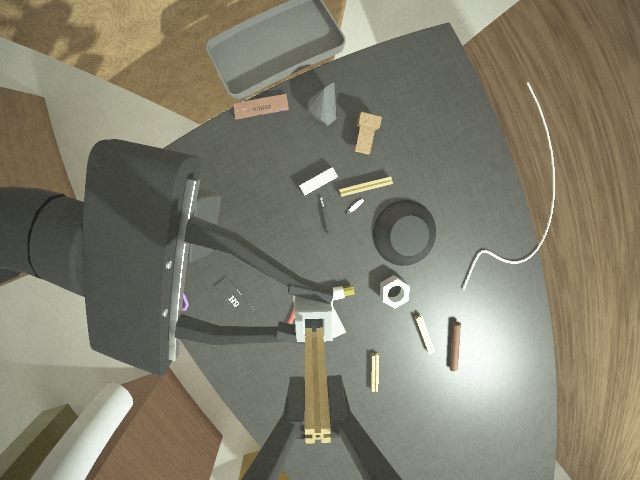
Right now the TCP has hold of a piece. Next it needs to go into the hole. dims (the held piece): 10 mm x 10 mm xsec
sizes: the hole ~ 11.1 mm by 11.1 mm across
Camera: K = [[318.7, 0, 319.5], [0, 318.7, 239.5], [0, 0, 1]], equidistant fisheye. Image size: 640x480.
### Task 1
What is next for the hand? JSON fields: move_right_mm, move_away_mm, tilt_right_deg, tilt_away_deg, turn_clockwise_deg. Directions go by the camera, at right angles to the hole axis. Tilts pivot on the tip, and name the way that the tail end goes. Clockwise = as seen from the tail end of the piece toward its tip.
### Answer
{"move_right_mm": -0.1, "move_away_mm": 0.1, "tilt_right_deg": 0, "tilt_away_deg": 0, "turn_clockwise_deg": 0}
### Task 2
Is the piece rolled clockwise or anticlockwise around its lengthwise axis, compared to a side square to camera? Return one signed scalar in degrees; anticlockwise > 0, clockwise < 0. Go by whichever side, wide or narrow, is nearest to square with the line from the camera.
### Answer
0
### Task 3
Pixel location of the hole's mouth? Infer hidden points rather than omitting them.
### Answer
(313, 327)
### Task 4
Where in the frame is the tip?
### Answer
(314, 334)
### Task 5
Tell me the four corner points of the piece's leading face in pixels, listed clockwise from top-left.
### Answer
(305, 328), (322, 327), (323, 341), (306, 342)
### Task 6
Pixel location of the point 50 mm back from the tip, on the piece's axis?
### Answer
(316, 397)
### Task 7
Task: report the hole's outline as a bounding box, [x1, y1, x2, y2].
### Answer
[304, 319, 323, 334]
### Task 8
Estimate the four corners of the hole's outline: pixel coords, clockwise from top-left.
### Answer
(304, 319), (322, 319), (323, 334), (305, 334)
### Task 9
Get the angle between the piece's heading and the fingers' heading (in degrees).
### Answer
0 deg
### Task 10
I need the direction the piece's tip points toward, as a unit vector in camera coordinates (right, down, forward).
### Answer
[-0.03, -0.31, 0.95]
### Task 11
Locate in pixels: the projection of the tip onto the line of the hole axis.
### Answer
(314, 335)
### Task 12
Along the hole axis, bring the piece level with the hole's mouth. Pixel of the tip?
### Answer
(314, 327)
